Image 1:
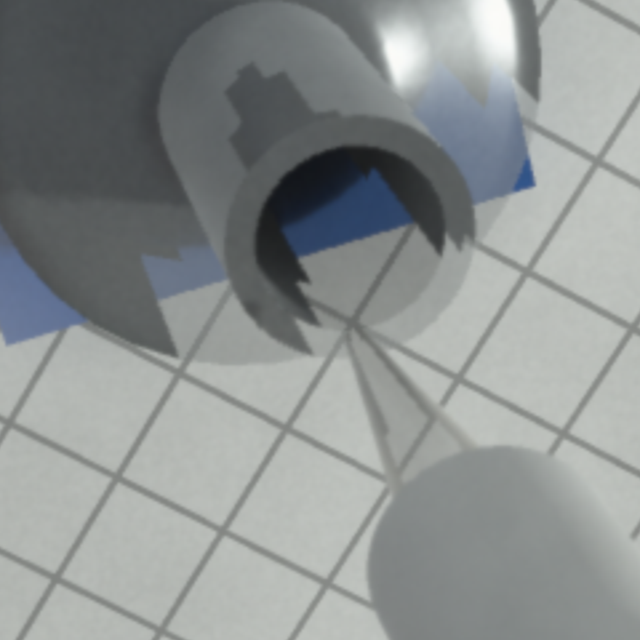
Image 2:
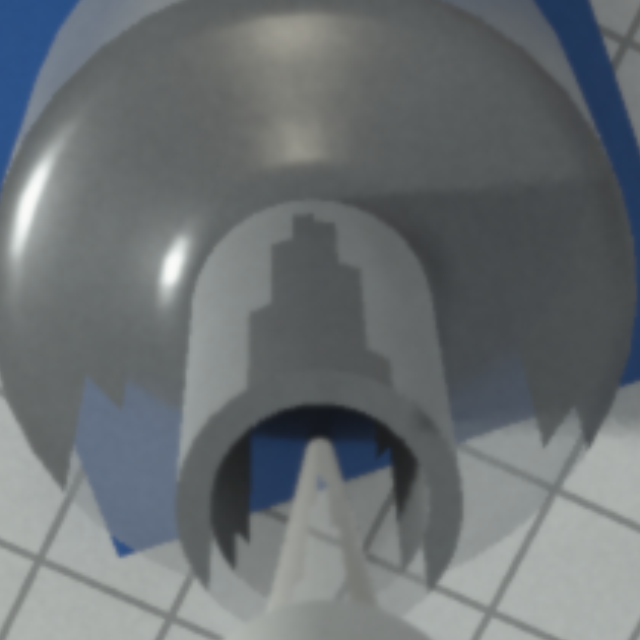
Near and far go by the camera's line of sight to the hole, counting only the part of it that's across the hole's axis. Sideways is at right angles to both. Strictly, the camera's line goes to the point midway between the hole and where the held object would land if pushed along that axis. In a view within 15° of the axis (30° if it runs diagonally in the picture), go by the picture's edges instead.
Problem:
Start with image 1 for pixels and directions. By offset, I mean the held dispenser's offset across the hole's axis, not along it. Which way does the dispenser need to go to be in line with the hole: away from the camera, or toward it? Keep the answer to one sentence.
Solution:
It needs to go toward the camera.
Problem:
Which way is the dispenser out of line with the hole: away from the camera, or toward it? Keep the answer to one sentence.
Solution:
It is out of line away from the camera.
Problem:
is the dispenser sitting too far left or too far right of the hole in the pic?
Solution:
too far left
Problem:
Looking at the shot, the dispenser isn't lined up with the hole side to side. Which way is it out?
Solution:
Left
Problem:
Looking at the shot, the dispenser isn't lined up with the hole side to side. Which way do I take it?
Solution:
Right
